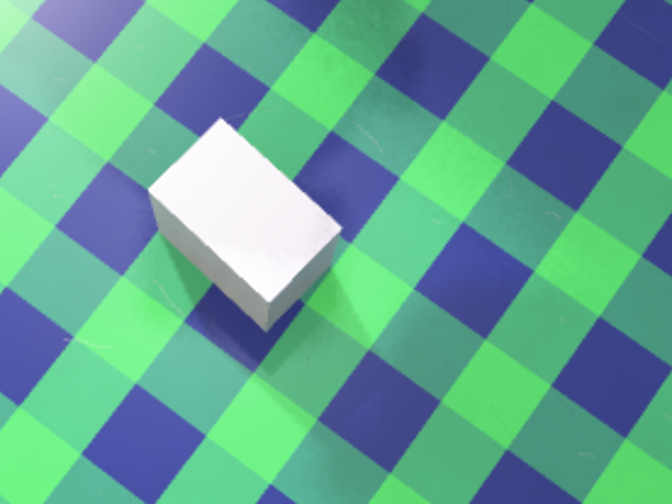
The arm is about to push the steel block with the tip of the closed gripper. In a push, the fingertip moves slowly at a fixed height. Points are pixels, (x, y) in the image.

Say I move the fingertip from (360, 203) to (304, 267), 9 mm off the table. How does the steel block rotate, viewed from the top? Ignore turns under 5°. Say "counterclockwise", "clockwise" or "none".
clockwise
